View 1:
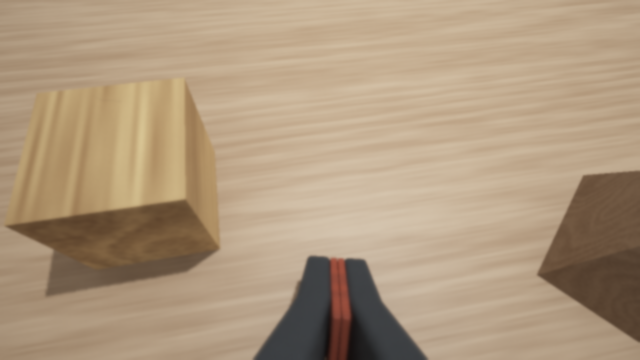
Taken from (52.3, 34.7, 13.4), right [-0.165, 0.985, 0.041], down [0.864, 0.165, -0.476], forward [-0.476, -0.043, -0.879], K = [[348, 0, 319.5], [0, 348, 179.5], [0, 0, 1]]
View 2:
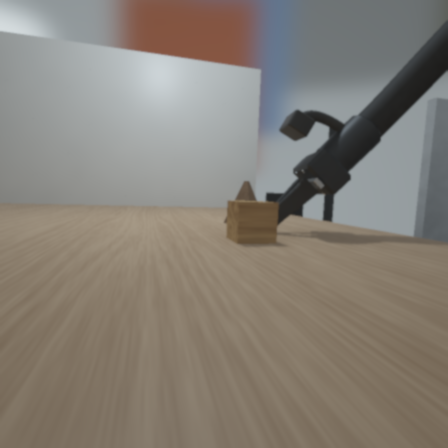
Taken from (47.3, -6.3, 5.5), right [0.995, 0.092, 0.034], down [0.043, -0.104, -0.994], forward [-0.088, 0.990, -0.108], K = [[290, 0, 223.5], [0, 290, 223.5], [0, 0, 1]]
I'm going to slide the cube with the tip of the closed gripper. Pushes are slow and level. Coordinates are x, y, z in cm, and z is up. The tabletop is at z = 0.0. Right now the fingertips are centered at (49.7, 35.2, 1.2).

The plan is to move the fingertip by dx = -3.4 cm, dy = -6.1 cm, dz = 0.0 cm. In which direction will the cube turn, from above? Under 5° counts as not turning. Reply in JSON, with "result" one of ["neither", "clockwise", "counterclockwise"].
{"result": "counterclockwise"}

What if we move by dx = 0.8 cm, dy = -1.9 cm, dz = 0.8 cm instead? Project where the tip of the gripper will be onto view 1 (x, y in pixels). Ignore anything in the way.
(272, 293)

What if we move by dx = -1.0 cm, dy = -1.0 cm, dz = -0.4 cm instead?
(310, 256)

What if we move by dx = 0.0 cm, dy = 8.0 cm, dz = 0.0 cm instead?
(570, 327)
